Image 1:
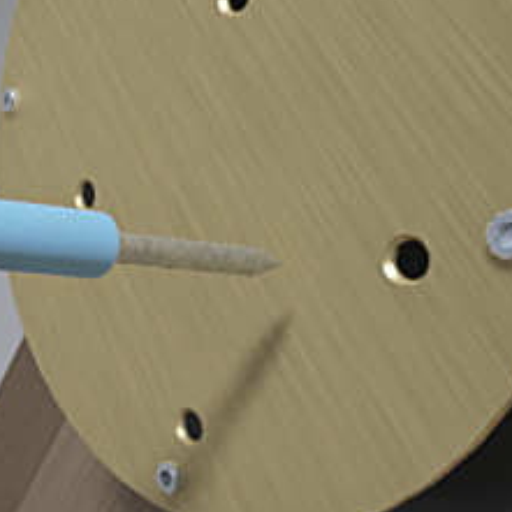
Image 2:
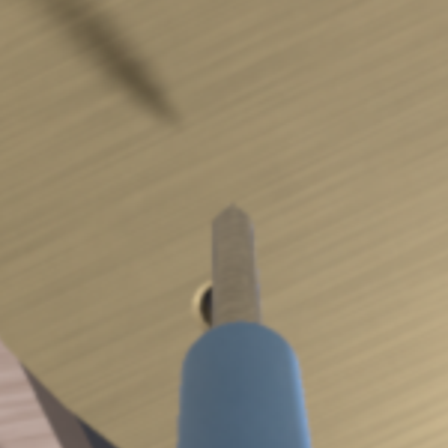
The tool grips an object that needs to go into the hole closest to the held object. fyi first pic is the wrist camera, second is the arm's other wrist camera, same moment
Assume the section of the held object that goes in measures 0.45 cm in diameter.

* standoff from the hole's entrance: 8.3 mm
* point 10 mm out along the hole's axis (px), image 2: [215, 334]
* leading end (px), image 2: [231, 205]
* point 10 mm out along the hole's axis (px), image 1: [349, 263]
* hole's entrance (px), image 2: [223, 308]
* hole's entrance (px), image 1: [406, 260]
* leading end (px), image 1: [280, 265]
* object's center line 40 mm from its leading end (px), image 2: [240, 390]
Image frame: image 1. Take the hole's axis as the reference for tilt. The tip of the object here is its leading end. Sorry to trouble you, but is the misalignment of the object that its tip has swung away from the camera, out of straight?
Yes
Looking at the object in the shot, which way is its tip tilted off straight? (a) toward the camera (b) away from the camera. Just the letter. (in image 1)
b
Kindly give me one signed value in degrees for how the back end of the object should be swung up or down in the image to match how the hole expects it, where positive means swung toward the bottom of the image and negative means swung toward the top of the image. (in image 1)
+6°
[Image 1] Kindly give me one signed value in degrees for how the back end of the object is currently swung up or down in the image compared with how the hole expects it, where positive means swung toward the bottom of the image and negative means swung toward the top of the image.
-6°
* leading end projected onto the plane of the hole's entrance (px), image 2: [236, 191]
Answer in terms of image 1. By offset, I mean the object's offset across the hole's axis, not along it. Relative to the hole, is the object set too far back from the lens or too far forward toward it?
Too far back from the lens, 14.5 mm.
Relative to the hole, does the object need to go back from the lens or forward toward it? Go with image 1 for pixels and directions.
Forward toward the lens, 14.5 mm.
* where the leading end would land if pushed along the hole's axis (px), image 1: [324, 263]
